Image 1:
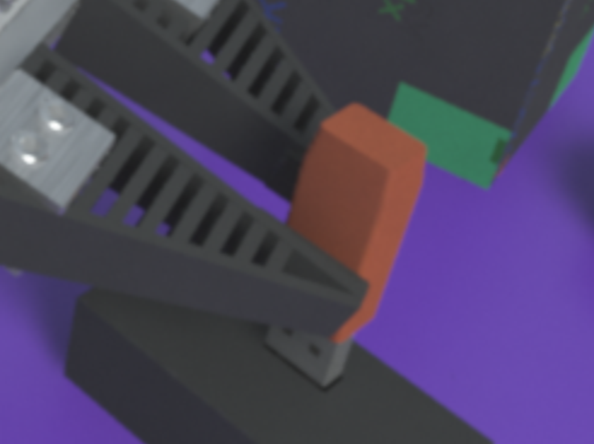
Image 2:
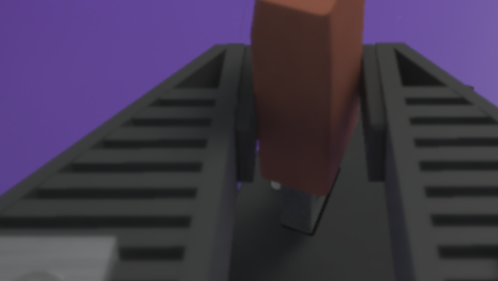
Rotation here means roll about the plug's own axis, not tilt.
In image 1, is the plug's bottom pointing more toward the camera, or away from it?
Away
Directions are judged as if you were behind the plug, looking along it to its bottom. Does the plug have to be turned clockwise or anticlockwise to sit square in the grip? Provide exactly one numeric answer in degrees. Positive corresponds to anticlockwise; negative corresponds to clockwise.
20.3
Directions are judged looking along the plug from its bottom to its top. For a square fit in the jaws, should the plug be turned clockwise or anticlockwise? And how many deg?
Clockwise, 20.3°
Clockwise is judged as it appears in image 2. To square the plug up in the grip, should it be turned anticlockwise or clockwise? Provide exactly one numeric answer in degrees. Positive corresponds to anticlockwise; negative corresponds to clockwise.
20.3
